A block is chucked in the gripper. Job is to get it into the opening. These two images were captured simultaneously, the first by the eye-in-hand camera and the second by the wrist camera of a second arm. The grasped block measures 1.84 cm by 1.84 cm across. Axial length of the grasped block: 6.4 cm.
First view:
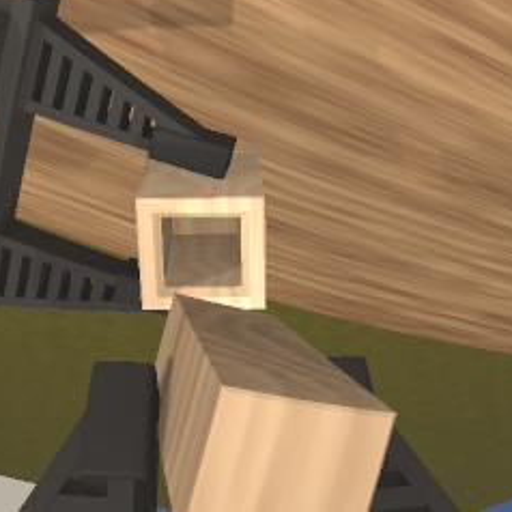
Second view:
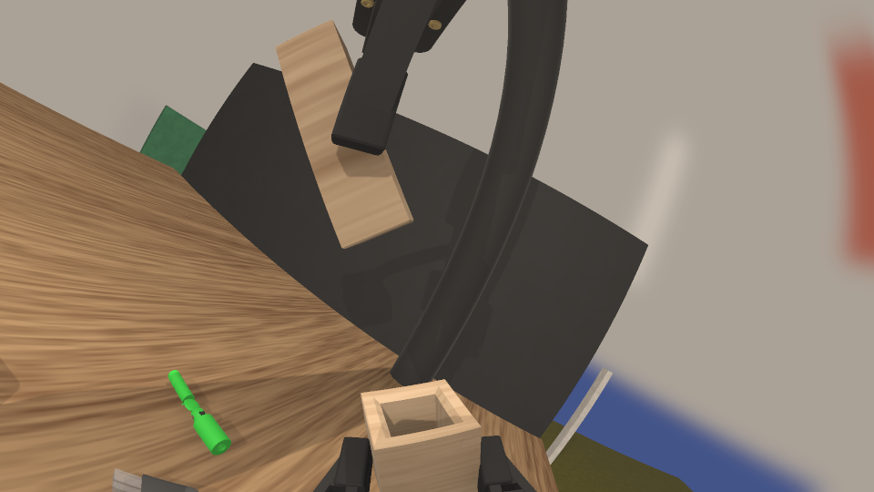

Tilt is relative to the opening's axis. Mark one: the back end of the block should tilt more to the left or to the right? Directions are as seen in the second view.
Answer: right

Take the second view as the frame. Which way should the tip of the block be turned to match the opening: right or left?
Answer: Left

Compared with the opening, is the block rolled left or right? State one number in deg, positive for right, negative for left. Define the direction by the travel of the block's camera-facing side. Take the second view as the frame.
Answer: -17

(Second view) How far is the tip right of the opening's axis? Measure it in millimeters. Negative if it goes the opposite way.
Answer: -6.2

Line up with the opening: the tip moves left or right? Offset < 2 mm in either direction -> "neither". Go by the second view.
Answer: Right

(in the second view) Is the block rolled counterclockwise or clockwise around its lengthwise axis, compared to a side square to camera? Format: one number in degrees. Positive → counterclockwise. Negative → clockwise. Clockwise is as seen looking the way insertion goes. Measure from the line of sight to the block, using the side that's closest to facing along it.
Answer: -9

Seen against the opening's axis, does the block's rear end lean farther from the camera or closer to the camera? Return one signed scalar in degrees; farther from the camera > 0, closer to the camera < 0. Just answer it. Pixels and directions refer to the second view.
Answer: +5

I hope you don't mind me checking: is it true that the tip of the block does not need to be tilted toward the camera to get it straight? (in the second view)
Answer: Yes

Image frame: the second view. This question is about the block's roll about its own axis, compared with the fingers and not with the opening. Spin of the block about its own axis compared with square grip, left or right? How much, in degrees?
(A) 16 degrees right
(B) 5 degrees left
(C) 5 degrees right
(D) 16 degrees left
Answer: D

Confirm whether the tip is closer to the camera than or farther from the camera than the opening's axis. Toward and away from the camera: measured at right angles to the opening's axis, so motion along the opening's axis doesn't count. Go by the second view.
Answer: Farther

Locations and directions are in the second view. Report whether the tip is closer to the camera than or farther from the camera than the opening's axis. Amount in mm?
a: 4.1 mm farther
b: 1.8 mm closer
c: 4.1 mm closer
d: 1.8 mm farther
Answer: d

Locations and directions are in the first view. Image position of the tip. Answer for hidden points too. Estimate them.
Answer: (211, 351)

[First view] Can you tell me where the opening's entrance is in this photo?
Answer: (201, 256)

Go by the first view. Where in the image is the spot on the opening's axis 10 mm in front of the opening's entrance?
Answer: (201, 273)

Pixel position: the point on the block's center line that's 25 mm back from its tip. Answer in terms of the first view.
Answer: (232, 388)

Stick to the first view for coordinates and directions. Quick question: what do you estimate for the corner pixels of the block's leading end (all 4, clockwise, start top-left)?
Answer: (175, 295), (270, 316), (247, 405), (152, 385)

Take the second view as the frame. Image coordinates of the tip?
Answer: (381, 234)

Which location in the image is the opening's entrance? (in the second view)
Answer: (414, 409)

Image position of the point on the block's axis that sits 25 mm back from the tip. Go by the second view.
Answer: (349, 151)

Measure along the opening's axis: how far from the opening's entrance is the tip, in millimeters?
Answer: 55.0 mm

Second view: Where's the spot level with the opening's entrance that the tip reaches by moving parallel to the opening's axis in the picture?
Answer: (395, 407)

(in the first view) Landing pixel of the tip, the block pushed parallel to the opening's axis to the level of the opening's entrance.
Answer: (212, 235)
